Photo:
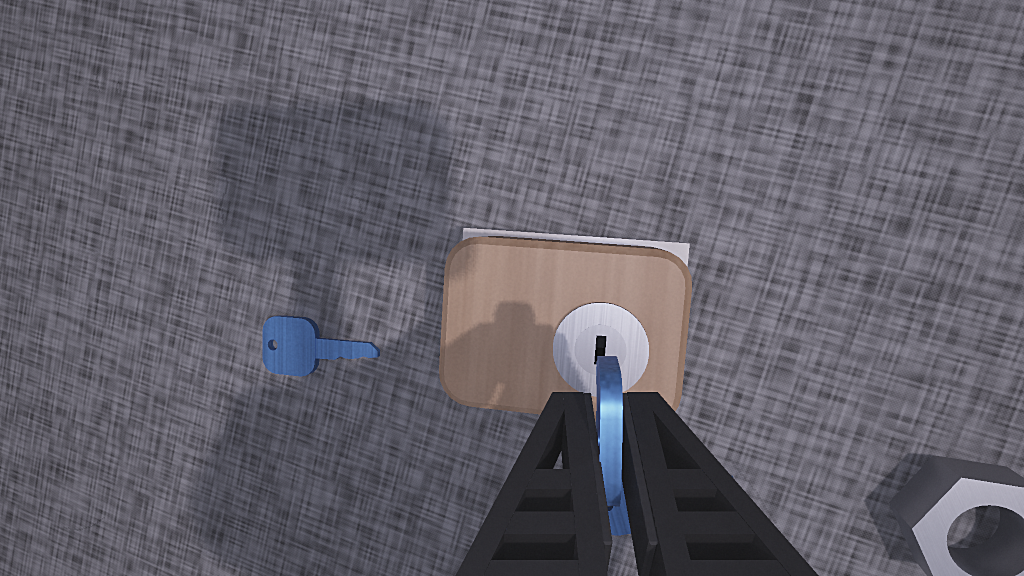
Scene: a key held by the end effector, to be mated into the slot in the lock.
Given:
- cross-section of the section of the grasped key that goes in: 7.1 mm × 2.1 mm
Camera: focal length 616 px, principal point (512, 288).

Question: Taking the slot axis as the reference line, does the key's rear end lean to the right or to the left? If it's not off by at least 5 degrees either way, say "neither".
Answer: neither
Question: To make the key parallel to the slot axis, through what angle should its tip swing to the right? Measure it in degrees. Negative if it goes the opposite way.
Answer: 2
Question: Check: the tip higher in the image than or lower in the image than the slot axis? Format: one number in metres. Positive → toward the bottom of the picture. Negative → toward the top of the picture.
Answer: 0.000
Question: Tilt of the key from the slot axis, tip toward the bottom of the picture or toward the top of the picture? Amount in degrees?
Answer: 1 degree up
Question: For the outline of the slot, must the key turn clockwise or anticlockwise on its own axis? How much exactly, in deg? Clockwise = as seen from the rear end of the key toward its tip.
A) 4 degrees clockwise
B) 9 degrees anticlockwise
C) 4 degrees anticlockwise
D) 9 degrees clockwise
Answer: A
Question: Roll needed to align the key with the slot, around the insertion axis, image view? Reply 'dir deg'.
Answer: cw 4
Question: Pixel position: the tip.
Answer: (601, 374)
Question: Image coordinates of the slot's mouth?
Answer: (600, 350)
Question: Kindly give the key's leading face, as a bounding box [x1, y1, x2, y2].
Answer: [595, 369, 606, 379]
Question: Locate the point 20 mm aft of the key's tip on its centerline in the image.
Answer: (604, 401)
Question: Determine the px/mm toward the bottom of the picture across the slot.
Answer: 3.9
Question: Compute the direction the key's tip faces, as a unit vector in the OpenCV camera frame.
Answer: [0.11, -0.11, 0.99]
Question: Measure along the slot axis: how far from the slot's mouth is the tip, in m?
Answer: Can't tell exactly when looking along the axis: roughly 0.011 to 0.028 m. A side view would help.
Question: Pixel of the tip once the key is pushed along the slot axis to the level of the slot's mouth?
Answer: (602, 351)
